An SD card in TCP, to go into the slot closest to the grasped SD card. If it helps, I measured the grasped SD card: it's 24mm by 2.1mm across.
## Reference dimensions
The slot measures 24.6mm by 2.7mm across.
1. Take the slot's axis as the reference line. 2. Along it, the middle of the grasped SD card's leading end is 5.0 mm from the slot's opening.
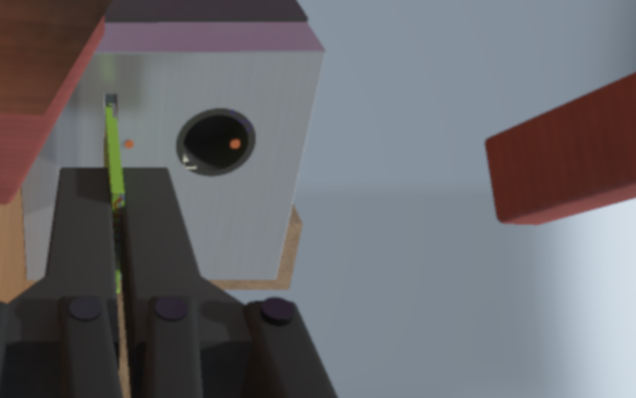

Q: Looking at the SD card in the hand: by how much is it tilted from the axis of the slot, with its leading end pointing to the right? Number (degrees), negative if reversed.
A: 0
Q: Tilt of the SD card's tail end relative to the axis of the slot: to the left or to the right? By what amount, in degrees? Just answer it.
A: 0°
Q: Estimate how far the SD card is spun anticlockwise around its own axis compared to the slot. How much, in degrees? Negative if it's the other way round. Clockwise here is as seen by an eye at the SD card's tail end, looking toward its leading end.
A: 0
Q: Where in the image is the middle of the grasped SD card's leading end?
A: (108,151)
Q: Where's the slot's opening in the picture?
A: (109,143)
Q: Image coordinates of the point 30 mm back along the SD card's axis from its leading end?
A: (115,238)
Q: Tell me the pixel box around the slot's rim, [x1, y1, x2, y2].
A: [102, 94, 117, 188]
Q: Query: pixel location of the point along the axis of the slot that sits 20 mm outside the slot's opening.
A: (113,195)
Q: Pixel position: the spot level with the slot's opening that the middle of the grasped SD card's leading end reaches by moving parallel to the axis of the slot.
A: (107,140)
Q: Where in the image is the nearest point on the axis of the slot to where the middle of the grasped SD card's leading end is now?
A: (110,155)
